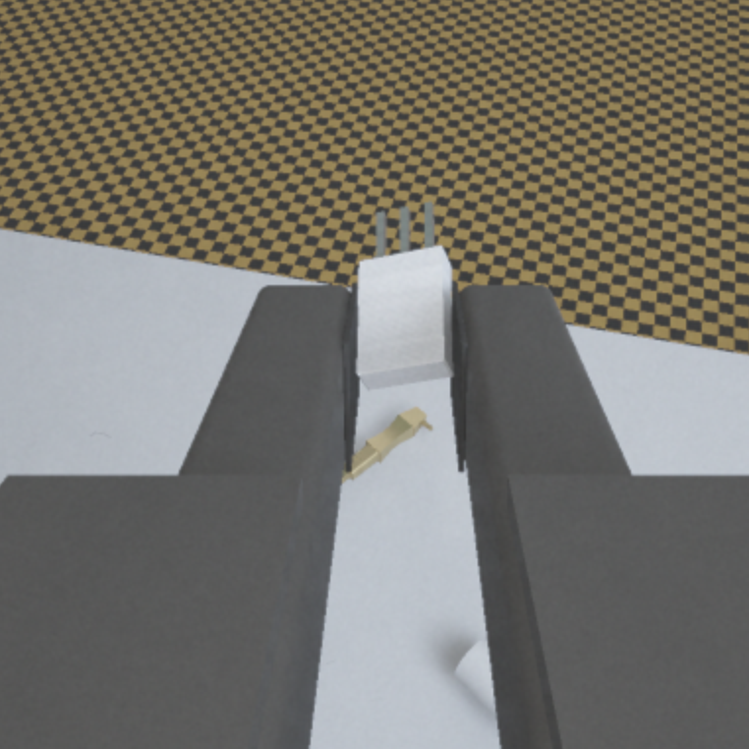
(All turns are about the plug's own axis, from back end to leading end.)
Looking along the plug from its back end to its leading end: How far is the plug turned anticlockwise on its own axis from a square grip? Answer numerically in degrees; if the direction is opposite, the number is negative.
18
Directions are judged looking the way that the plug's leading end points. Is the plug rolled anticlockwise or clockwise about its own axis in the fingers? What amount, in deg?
18° anticlockwise
